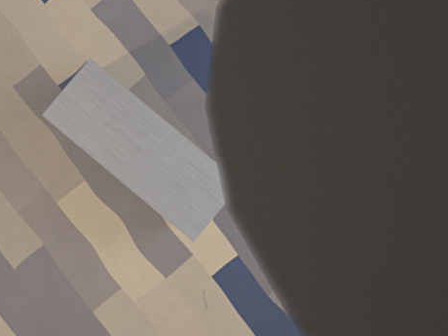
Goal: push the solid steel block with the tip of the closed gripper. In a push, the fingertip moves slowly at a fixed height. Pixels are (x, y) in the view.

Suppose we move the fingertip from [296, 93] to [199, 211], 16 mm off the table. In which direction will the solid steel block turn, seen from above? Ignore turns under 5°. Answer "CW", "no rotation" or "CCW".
CW
